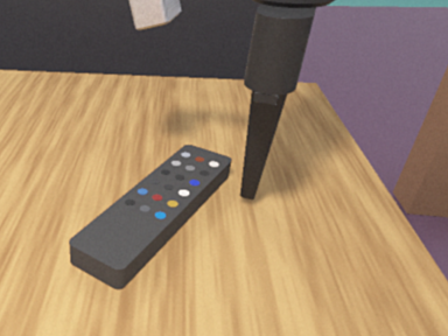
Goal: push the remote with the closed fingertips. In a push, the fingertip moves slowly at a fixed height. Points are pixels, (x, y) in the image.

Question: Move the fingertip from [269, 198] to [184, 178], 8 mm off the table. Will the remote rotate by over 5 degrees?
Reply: Yes
